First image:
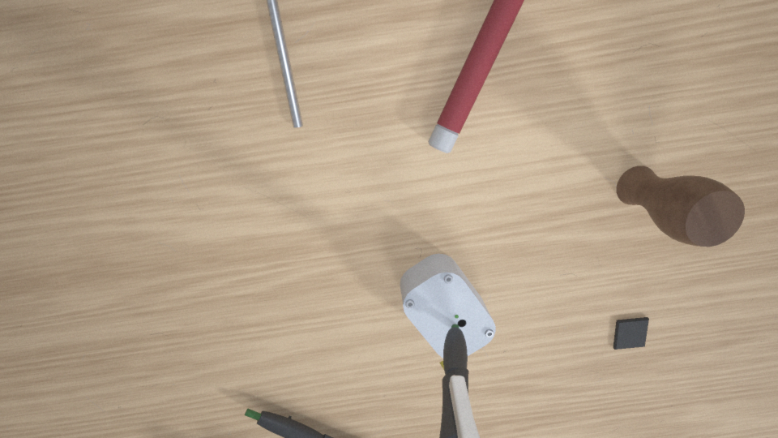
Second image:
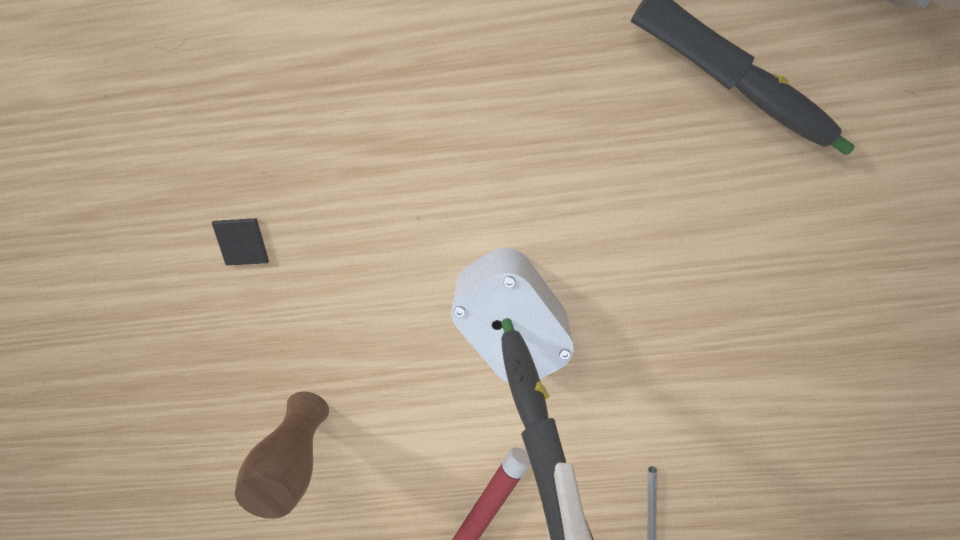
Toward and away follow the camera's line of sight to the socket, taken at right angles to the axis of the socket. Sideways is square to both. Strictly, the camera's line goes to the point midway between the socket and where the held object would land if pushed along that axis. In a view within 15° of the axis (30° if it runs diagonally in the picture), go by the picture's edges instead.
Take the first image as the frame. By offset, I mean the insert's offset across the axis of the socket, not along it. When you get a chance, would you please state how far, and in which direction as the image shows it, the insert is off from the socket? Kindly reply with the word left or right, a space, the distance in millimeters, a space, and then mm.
left 3.9 mm
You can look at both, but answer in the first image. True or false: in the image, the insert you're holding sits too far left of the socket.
True
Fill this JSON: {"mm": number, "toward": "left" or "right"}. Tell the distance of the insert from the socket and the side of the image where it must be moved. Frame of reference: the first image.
{"mm": 3.9, "toward": "right"}
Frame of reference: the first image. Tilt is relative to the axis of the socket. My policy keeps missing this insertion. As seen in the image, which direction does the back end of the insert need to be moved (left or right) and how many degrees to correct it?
Right, 7 degrees
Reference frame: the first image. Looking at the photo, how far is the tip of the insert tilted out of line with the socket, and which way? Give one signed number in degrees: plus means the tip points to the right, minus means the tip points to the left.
7°
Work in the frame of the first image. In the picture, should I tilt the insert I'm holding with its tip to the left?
Yes
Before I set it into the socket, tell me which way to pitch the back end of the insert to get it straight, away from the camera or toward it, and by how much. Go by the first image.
Away from the camera by 14°
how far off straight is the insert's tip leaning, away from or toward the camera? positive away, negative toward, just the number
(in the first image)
+14°
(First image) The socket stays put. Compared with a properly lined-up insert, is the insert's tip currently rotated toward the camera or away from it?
The tip is rotated 14° away from the camera.
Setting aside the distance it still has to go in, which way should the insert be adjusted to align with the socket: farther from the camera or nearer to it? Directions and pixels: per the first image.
Nearer
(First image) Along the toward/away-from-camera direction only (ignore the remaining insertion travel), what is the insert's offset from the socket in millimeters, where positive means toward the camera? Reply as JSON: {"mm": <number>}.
{"mm": -0.7}
